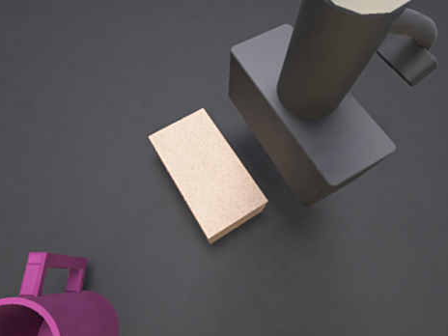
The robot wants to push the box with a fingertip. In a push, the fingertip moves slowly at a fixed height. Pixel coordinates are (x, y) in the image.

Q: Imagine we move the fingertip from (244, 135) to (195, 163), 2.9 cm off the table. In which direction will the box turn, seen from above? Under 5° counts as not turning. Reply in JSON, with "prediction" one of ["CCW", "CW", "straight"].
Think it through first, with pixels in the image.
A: In the image, it goes mostly left.
The center of mass is at (206, 175).
The push's line passes above the center of mass.
Pushing left, above the center of mass, turns it counterclockwise.
Answer: {"prediction": "CCW"}
